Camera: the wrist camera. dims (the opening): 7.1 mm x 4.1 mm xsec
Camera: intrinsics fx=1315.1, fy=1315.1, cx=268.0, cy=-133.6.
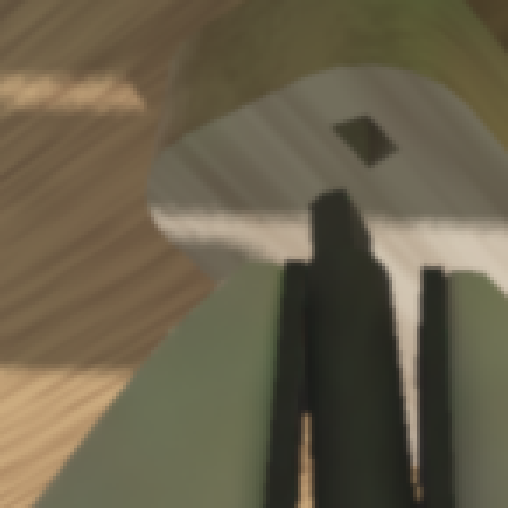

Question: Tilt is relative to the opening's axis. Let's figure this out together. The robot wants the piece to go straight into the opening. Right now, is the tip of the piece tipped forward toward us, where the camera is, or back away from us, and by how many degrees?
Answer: Back away from us, 3 degrees.
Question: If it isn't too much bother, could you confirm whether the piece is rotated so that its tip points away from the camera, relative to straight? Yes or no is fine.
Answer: Yes
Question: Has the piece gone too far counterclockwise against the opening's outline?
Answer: No
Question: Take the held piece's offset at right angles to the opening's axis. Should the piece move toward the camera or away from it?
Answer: away
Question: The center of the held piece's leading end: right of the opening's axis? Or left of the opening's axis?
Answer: Left
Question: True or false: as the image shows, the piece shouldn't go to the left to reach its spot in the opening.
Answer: True
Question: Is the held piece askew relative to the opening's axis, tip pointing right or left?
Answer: Left
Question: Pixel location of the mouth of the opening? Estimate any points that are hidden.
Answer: (366, 139)
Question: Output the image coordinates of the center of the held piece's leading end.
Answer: (340, 203)
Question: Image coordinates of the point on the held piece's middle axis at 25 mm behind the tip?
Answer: (360, 445)
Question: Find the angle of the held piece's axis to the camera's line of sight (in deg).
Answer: 45°
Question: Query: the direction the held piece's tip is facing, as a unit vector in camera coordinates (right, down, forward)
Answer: [-0.01, -0.51, 0.86]
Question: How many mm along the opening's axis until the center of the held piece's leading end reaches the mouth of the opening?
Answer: 11.0 mm
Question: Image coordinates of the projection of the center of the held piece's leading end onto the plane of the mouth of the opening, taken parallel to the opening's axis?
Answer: (343, 117)
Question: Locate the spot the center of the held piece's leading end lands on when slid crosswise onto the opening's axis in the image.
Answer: (365, 226)
